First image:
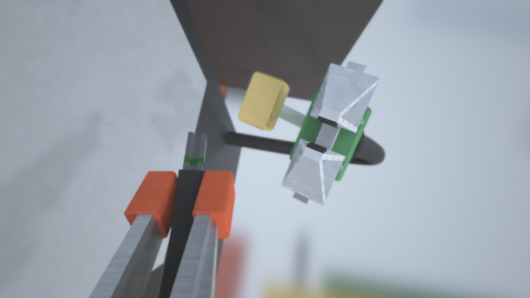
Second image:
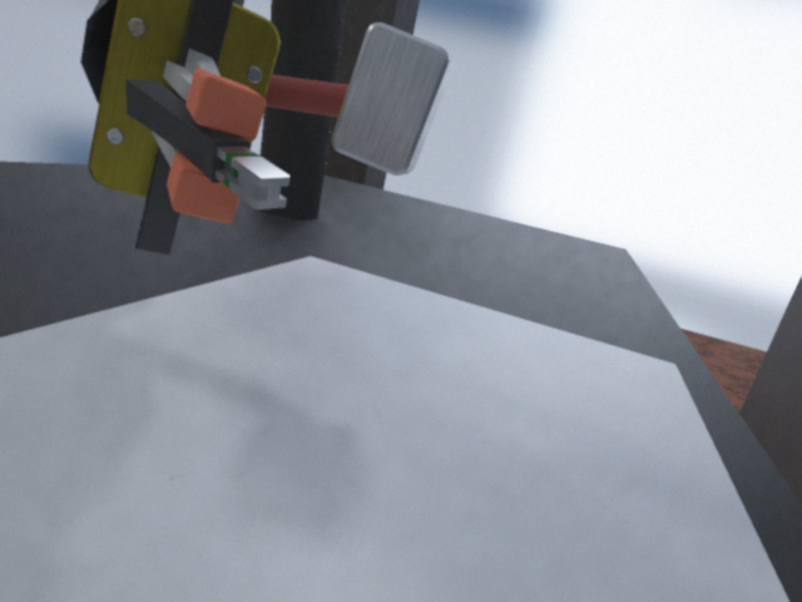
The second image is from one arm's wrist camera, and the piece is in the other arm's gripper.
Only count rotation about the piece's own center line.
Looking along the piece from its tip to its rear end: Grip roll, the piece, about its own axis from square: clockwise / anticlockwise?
anticlockwise
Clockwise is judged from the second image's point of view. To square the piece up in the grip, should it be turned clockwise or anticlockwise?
clockwise
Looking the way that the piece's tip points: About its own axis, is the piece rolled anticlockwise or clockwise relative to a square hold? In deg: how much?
clockwise, 13°
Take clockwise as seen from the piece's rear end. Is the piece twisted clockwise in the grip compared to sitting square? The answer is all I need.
yes
